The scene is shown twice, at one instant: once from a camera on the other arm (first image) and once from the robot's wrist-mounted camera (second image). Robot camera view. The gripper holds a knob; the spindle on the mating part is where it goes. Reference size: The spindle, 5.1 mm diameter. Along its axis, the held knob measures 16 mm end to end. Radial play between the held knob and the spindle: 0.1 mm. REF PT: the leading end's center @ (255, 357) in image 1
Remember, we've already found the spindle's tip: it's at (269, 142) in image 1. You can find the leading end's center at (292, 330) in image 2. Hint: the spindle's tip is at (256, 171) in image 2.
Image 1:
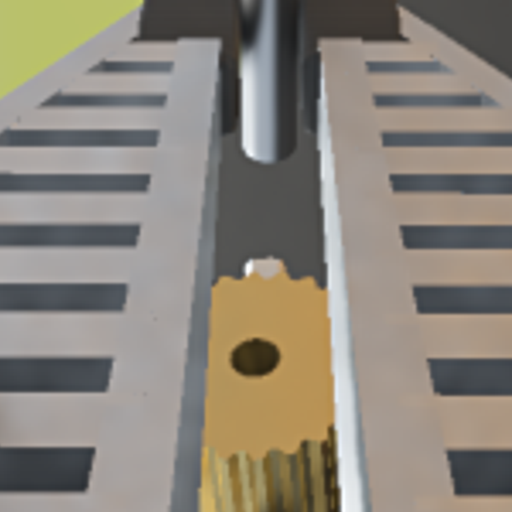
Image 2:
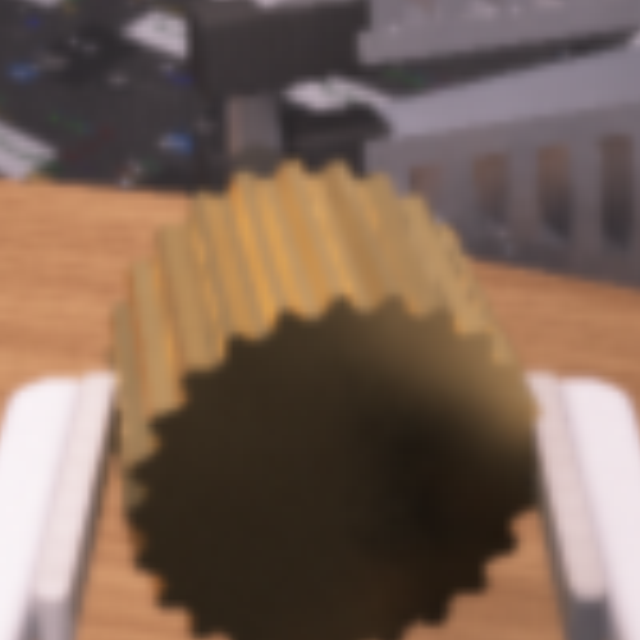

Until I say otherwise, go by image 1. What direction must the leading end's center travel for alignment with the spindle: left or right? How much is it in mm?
right, 2 mm

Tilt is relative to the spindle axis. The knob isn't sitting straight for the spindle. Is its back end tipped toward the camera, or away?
Toward

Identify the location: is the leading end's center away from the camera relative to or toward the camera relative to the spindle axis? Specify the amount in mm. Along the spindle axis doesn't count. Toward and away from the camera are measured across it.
toward, 2 mm

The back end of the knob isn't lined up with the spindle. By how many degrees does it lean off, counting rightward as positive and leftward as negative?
+4.4°

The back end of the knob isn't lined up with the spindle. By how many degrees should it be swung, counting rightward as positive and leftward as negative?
-4.4°
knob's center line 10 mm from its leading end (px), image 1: (263, 427)
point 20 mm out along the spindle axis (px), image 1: (270, 288)
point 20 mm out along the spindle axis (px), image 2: (265, 288)
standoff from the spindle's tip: 29 mm
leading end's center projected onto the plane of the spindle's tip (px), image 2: (274, 152)
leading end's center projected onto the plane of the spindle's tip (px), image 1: (253, 155)

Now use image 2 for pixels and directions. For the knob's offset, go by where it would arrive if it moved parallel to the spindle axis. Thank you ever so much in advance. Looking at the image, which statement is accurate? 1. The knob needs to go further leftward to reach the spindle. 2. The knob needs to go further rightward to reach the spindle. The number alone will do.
1

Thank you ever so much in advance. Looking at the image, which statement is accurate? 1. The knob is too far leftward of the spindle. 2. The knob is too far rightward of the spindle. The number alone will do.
2
